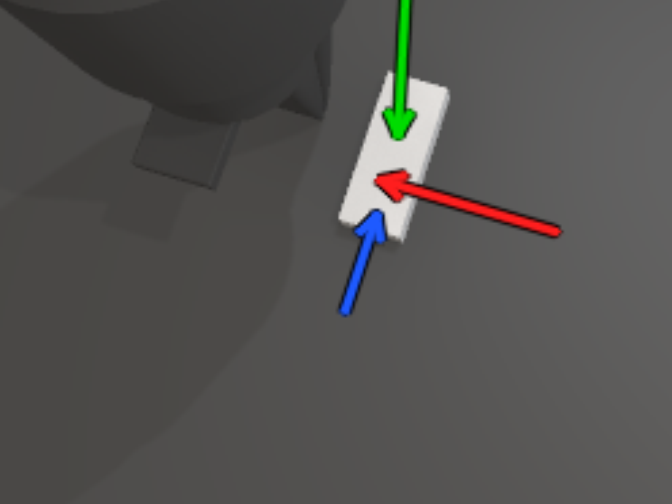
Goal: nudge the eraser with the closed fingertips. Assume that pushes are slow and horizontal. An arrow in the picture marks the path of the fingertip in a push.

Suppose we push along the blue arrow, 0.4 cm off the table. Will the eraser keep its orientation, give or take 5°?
Yes
